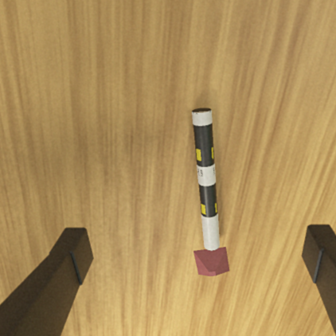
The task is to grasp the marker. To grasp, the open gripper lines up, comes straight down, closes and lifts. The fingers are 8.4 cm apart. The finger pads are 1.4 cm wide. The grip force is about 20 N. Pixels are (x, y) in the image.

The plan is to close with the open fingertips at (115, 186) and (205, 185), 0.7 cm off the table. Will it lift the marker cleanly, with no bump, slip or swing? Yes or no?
No
